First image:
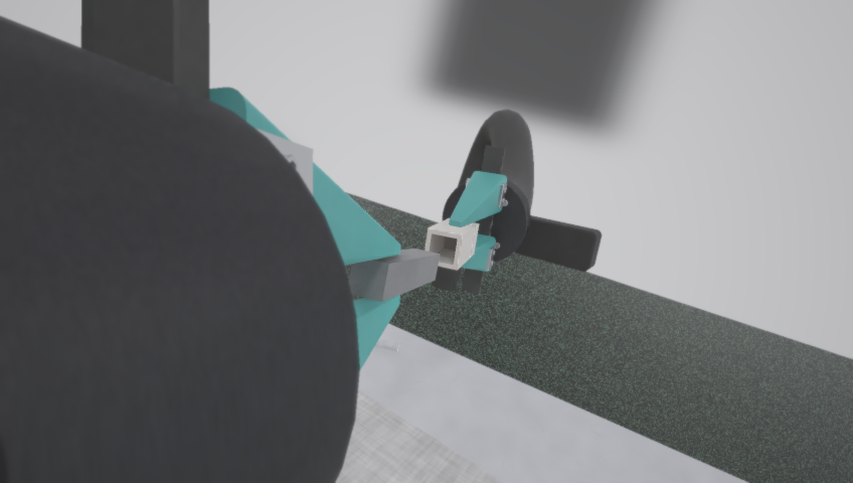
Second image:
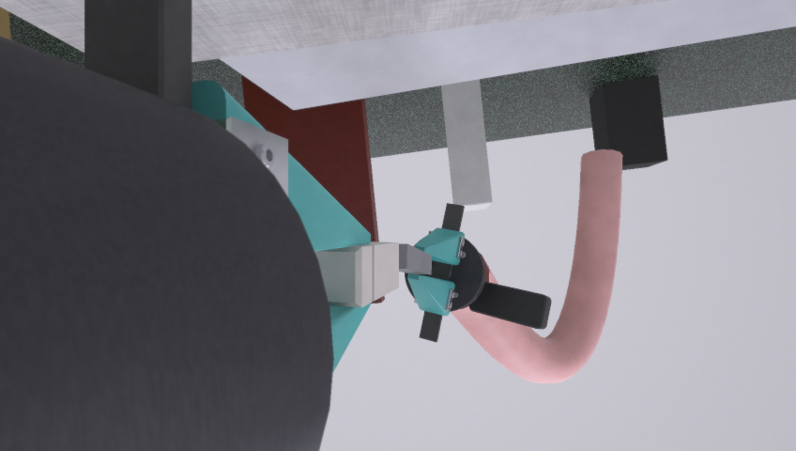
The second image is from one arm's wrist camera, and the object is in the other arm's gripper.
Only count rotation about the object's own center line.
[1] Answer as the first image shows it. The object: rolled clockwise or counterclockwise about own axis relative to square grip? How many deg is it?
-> 11° clockwise

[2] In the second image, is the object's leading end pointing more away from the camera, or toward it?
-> Toward

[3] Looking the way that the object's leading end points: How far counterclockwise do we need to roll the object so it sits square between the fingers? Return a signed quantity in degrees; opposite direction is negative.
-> 11

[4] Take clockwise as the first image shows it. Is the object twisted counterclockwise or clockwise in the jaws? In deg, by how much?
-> 11° clockwise

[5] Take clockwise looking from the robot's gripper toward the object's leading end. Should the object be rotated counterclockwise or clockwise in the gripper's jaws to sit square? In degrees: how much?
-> 11° counterclockwise
